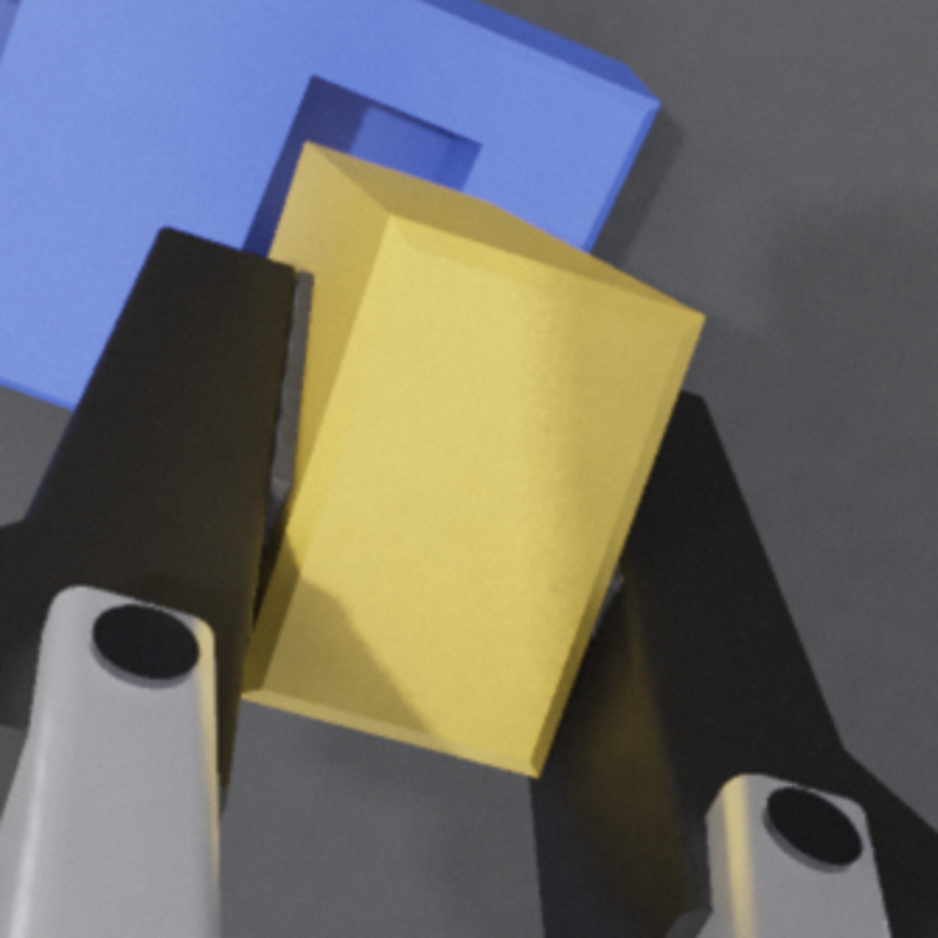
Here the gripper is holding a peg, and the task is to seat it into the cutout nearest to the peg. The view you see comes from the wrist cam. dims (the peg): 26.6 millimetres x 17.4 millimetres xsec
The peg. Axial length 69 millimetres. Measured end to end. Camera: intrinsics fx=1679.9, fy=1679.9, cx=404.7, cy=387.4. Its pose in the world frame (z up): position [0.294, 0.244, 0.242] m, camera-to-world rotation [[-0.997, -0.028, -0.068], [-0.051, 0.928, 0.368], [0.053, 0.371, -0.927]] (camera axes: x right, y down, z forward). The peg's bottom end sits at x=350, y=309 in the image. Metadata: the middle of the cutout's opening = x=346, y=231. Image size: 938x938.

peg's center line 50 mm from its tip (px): x=422, y=431
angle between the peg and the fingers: 19 degrees
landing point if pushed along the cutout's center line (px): x=345, y=226
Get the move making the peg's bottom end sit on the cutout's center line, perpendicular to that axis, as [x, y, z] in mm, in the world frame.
[-0.1, 0.6, 0.0]
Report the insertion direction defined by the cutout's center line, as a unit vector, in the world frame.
[0.00, 0.00, -1.00]
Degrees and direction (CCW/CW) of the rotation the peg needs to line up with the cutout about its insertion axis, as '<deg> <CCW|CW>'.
4 CW
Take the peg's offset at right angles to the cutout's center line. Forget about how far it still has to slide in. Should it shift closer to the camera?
No
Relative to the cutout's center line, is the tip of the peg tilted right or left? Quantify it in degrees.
left, 5 degrees
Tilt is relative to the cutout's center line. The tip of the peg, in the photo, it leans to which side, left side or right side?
left
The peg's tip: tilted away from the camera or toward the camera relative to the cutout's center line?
away
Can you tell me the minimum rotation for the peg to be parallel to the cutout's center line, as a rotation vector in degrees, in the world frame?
[-10, 3, 0]
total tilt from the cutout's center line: 11 degrees
